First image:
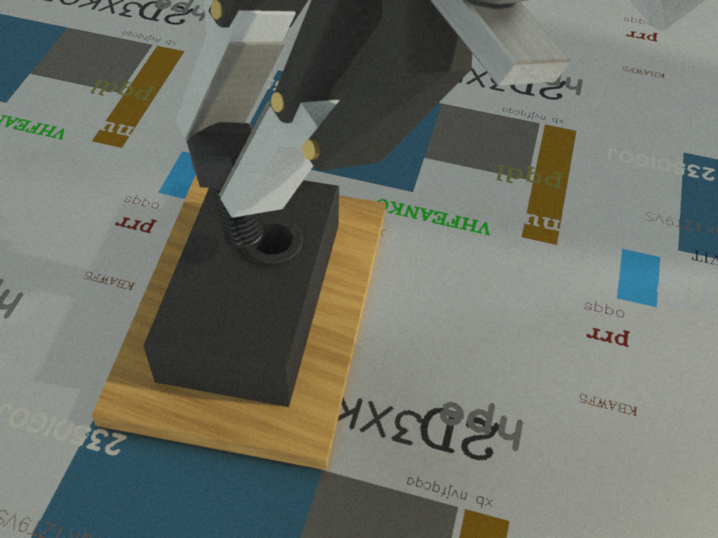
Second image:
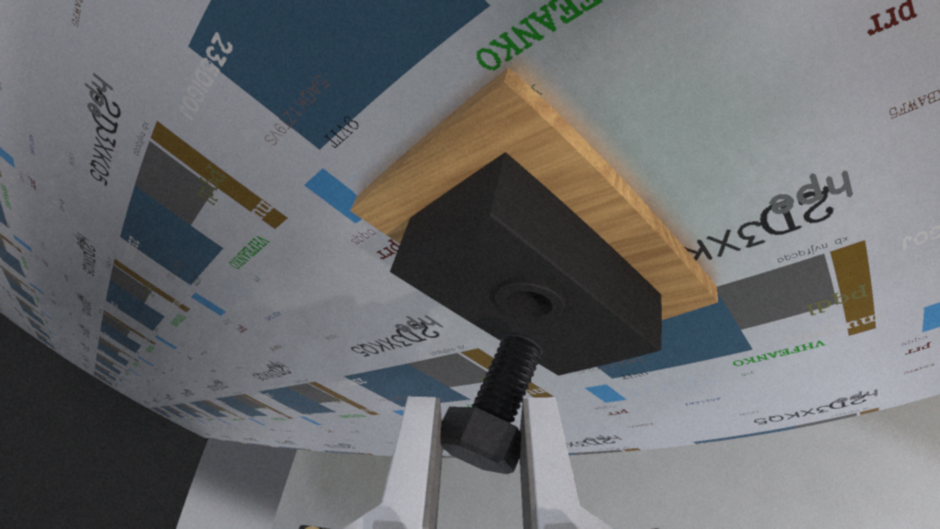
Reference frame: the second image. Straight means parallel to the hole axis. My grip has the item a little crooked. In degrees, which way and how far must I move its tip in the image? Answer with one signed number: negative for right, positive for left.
11.4°

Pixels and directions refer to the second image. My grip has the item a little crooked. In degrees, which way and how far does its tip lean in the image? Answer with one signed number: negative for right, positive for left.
-11.4°

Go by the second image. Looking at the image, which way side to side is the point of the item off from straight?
Right

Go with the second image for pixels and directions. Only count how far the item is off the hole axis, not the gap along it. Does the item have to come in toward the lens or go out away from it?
in

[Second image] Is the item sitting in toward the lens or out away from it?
out

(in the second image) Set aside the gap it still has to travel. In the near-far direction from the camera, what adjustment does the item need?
Move it nearer the camera.
